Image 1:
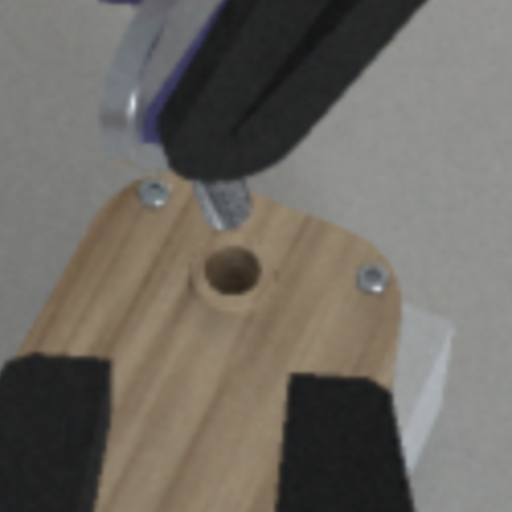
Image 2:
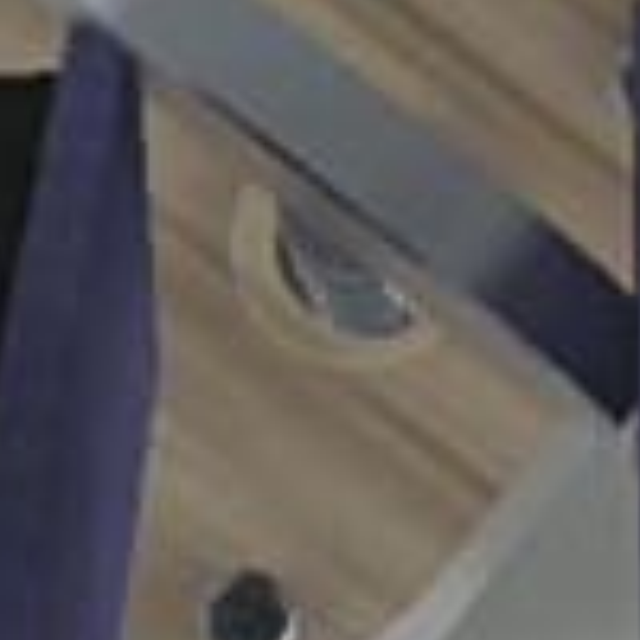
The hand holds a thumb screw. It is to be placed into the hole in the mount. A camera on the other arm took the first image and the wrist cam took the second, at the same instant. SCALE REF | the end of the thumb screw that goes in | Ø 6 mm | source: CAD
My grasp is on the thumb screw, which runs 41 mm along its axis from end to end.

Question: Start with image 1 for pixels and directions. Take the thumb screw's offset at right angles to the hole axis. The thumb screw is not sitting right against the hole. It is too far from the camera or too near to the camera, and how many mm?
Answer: Too far from the camera, by 1.4 mm.
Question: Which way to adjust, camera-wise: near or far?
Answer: Near.
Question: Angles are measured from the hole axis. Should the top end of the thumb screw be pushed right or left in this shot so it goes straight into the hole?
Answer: Right.
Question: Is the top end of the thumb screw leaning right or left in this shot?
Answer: Left.
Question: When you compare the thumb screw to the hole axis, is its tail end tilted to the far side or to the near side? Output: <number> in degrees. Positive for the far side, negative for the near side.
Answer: -1
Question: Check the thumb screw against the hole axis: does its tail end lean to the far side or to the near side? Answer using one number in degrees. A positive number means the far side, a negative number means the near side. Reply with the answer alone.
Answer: -1
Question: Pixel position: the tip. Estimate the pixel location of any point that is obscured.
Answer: (228, 209)
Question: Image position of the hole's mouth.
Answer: (232, 270)
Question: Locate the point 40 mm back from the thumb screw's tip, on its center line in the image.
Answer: (152, 20)
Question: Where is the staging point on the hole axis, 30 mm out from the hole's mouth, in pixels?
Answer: (230, 137)
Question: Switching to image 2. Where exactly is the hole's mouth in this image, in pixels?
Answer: (355, 243)
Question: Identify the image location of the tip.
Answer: (375, 267)
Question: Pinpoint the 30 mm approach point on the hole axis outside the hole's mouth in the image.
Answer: (311, 309)
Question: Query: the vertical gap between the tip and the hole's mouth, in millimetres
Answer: 12.1 mm
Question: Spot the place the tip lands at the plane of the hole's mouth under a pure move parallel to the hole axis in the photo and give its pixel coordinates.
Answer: (388, 243)
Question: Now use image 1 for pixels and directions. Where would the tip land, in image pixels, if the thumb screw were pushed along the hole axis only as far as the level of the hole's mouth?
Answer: (229, 260)
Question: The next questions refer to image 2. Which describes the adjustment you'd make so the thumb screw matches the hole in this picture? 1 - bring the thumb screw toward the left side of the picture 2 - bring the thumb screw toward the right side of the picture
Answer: 1
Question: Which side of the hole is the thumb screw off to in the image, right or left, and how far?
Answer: Right, 1.4 mm
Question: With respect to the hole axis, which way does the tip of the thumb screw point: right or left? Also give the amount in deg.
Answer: left, 1°
